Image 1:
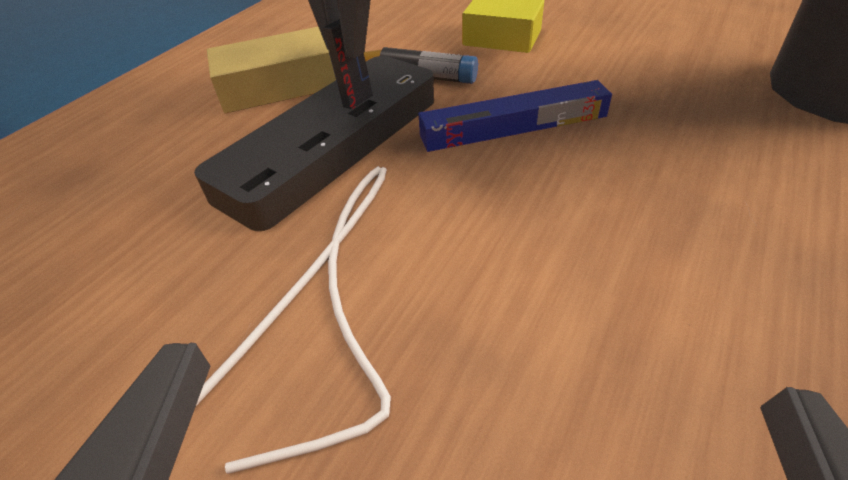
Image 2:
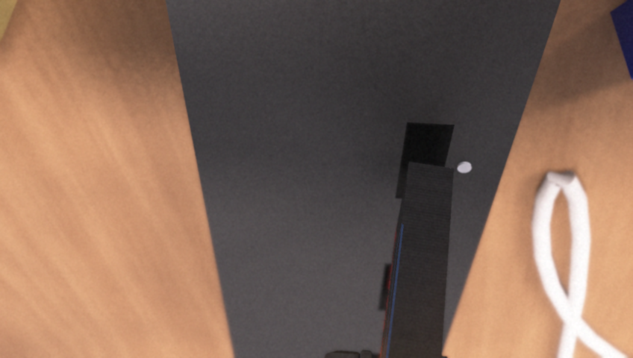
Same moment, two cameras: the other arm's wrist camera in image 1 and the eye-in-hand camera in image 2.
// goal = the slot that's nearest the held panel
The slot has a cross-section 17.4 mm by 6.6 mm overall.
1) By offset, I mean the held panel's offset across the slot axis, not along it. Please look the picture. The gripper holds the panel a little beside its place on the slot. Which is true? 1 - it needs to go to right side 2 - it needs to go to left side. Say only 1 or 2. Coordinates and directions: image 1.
1

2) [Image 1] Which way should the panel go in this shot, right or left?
It should go right.

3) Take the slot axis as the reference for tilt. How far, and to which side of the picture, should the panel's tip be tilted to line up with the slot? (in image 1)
4° to the left

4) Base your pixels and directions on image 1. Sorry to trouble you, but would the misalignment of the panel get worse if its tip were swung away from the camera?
No

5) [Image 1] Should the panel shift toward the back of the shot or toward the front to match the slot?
Toward the back
